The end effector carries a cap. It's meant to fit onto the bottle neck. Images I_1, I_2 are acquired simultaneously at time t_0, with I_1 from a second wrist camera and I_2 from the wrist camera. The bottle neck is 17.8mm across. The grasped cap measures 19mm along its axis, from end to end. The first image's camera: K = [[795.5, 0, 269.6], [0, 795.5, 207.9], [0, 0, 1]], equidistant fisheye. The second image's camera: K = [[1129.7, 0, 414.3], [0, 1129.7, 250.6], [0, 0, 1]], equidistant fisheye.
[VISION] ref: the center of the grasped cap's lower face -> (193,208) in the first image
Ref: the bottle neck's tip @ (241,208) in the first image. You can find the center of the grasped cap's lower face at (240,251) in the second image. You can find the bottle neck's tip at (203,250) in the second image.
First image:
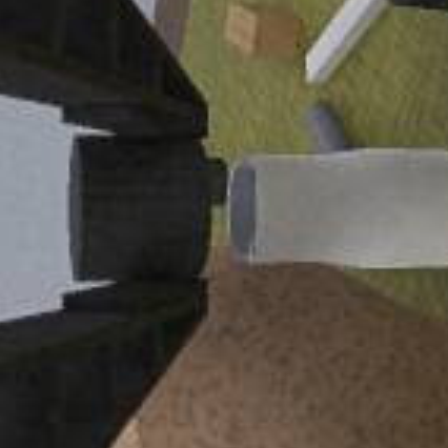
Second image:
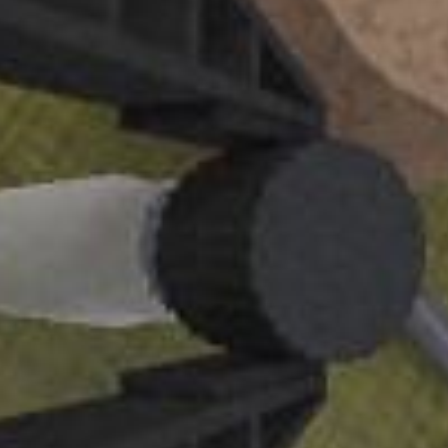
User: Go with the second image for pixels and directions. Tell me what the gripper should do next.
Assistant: It's lined up and straight, so push it straight on.
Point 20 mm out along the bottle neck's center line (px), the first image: (118,209)
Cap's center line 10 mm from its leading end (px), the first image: (132,208)
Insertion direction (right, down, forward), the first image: [0.95, 0.00, 0.33]
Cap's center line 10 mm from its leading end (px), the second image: (291,251)
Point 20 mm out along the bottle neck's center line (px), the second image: (301,250)
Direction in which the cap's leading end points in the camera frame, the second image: [-0.67, 0.00, 0.75]
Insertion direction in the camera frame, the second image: [-0.67, 0.00, 0.74]
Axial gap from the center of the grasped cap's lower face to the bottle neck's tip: 0.8 cm
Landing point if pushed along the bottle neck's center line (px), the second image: (205,251)
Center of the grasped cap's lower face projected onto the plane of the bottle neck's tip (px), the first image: (240,208)
